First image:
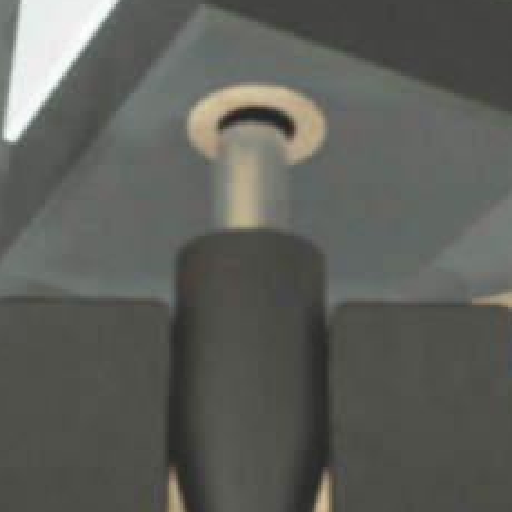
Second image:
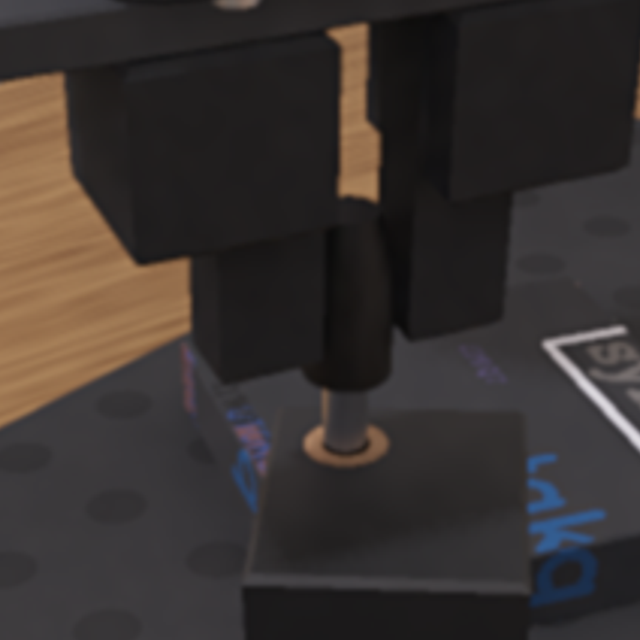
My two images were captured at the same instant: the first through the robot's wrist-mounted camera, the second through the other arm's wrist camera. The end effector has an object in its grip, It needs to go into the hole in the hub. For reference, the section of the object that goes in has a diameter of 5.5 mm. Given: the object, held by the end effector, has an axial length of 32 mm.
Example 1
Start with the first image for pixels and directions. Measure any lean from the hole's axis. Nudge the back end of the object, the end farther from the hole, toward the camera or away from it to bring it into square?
Toward the camera
